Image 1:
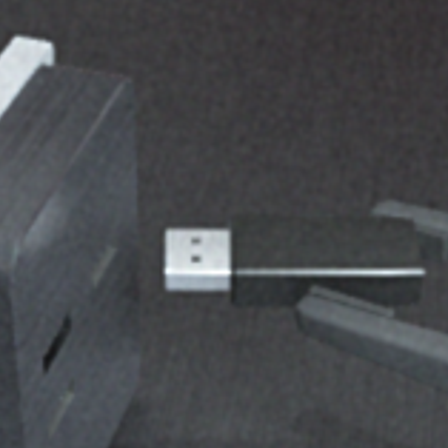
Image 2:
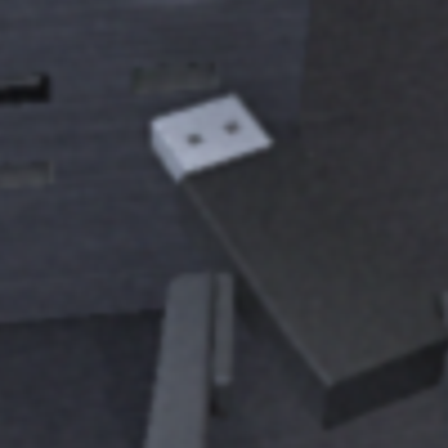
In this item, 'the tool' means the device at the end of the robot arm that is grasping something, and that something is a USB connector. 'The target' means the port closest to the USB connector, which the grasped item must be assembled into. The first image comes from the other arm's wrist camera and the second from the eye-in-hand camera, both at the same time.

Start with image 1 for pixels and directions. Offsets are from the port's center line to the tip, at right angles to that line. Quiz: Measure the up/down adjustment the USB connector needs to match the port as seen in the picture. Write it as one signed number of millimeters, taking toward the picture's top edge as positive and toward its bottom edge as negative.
-2.4 mm

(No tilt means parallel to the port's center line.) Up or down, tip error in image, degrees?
Down 12°

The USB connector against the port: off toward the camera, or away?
toward the camera

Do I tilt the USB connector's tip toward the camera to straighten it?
No.

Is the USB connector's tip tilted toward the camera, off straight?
Yes.

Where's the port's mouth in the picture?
[105, 259]

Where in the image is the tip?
[165, 259]

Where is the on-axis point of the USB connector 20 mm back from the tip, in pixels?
[274, 259]

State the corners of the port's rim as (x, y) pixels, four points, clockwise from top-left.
[116, 230], [116, 249], [93, 289], [92, 269]

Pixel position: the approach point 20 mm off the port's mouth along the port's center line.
[206, 281]

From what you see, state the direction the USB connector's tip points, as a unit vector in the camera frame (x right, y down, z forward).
[-1.00, 0.00, 0.07]

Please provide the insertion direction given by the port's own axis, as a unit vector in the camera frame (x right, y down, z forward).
[-0.94, -0.19, 0.30]

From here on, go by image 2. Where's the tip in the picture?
[192, 119]

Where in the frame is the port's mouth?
[175, 77]

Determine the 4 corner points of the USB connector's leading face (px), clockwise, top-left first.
[151, 119], [233, 94], [232, 119], [151, 145]

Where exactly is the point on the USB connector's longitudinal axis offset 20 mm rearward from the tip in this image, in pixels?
[268, 221]

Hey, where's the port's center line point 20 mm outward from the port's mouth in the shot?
[200, 179]

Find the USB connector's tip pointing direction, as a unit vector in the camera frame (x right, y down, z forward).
[-0.40, -0.52, 0.75]

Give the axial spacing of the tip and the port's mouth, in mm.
12.0

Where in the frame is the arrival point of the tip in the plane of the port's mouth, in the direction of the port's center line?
[178, 61]

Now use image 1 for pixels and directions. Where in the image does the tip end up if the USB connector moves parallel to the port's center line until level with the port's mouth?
[105, 246]

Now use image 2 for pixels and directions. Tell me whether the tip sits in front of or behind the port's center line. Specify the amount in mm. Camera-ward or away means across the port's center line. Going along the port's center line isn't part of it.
2.9 mm in front
